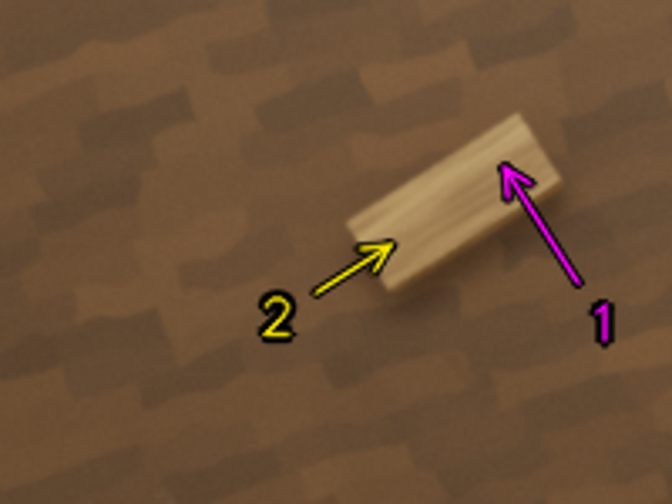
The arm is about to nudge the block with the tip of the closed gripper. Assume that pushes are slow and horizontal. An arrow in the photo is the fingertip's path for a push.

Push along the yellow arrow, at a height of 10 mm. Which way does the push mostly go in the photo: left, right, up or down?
right

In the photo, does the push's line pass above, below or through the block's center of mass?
Through it

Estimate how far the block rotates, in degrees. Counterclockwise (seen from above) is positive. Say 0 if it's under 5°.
0
